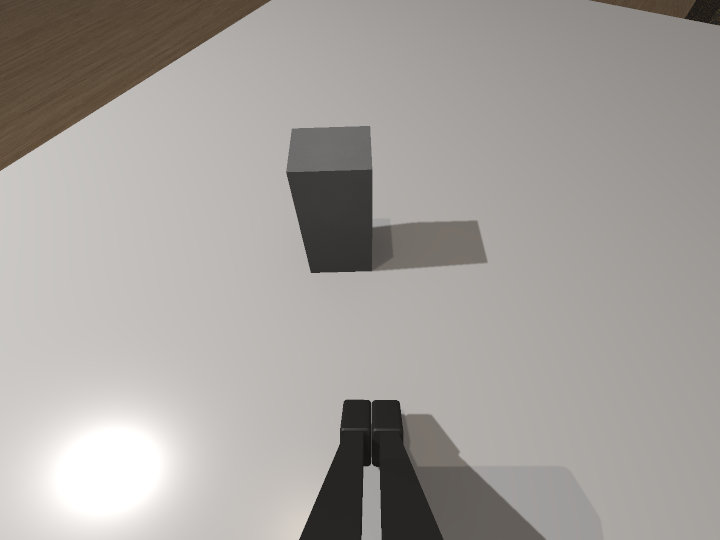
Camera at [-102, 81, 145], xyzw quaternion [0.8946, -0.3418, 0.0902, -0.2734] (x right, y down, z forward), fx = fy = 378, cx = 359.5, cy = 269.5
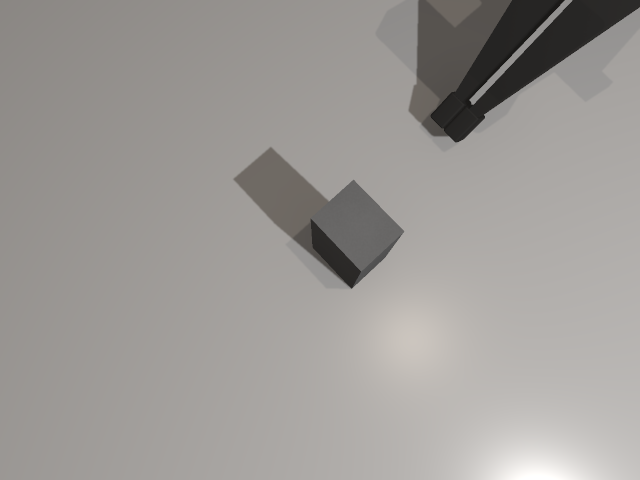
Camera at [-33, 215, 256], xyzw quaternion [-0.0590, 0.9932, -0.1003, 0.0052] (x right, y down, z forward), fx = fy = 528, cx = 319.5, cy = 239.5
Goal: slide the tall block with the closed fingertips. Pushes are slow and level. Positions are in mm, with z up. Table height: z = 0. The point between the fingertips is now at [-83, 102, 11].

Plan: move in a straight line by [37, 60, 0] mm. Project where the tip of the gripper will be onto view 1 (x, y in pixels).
[341, 250]

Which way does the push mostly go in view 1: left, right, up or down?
up

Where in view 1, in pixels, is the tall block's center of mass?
[336, 208]

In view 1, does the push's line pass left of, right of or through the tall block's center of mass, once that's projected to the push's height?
Through it

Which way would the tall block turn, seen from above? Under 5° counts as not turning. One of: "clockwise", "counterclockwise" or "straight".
straight

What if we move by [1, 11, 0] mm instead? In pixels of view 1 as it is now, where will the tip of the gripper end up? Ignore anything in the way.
[352, 389]

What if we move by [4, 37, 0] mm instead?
[314, 332]

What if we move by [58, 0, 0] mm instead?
[480, 313]
